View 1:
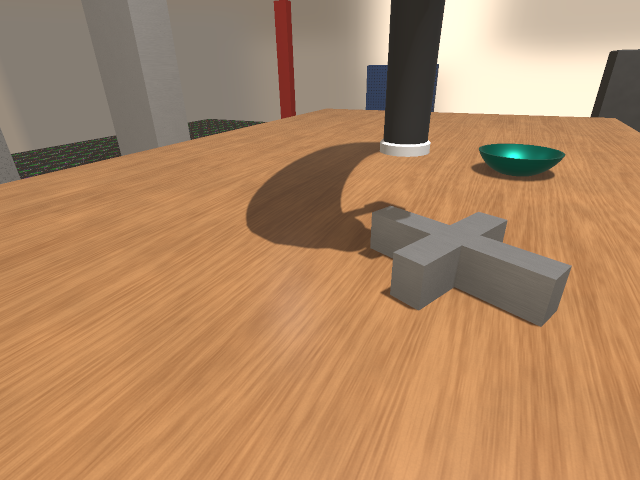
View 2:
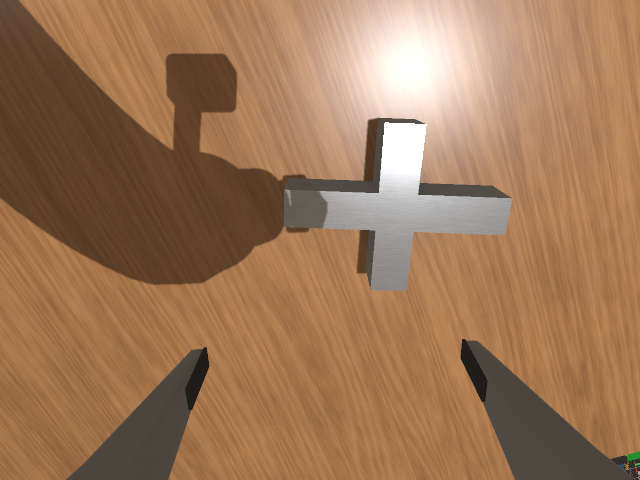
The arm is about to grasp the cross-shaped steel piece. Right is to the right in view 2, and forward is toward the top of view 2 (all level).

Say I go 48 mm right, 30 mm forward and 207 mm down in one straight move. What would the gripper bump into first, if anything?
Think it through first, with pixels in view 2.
Path of the gripper's tip: [333, 352] to [398, 133]
Height above the table: 200 mm to -7 mm
After 208 mm, a finger hits the table at [448, 129].
Answer: The table
